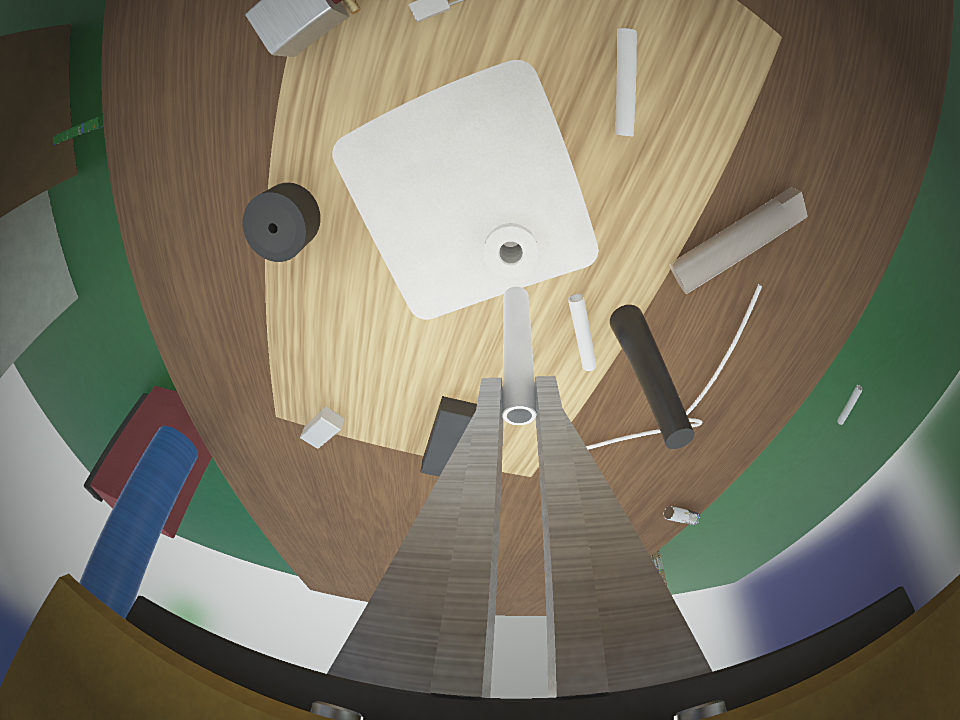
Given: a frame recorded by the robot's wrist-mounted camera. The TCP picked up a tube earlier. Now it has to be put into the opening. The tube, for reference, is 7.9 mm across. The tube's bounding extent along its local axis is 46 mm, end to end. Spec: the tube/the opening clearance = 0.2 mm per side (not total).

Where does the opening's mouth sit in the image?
[511, 253]
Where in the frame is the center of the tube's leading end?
[516, 296]
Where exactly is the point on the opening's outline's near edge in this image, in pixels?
[510, 241]
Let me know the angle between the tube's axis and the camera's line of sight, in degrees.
36°
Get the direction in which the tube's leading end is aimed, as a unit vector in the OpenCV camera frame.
[0.05, -0.71, 0.70]
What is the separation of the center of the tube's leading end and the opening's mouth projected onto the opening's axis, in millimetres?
17.3 mm
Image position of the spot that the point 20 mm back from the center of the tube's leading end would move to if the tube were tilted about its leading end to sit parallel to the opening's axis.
[517, 326]
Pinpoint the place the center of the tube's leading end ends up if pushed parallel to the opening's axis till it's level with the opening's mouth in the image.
[515, 277]
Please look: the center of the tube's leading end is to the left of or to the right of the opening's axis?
Right
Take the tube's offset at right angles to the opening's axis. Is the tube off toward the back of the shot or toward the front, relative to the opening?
Toward the back
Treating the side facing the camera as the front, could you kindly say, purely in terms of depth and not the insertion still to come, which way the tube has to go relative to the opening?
Toward the front
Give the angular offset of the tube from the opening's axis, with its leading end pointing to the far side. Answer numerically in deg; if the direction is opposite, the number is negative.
-12
